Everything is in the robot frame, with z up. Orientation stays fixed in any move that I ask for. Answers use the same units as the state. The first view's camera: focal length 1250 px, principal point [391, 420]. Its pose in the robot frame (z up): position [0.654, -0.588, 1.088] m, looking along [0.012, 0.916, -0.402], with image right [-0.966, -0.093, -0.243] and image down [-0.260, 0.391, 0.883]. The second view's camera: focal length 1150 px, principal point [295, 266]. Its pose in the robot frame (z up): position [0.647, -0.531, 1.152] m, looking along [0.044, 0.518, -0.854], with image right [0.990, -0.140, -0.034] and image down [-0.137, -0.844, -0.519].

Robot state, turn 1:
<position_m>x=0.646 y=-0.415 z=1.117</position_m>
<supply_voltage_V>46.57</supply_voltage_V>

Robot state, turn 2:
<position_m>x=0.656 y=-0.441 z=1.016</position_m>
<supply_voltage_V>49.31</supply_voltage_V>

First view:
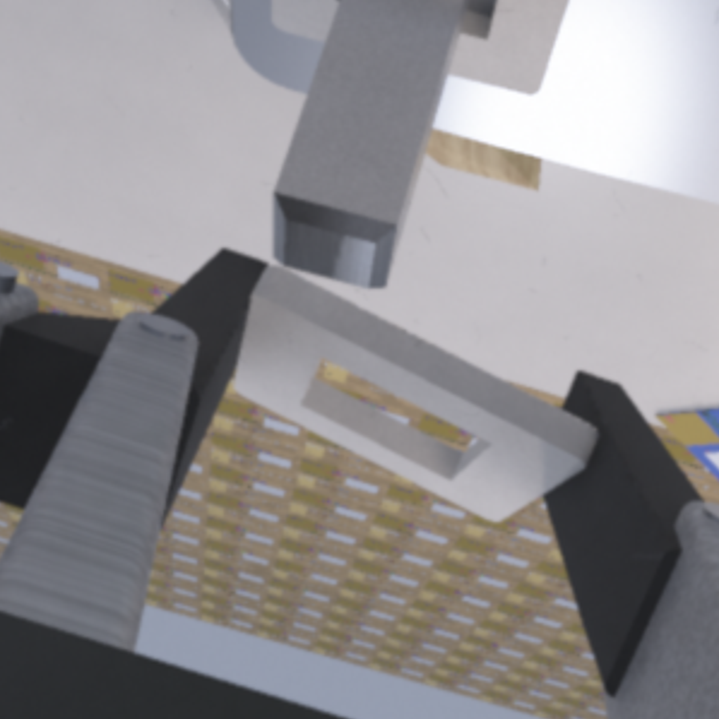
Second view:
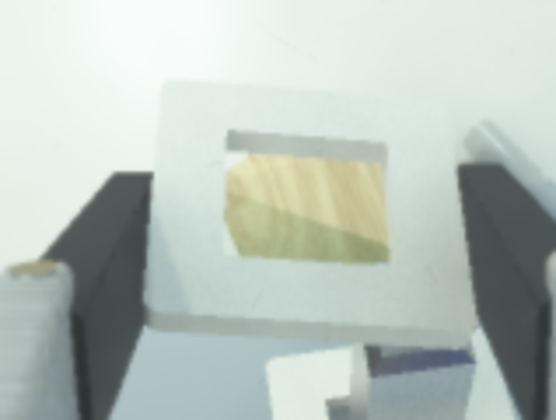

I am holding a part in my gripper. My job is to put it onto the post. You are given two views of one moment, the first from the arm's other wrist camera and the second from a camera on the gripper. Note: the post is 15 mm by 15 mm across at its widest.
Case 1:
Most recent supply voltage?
49.31 V
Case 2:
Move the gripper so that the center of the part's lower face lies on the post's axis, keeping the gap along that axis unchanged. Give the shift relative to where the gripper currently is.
x=0.013 y=-0.013 z=0.000
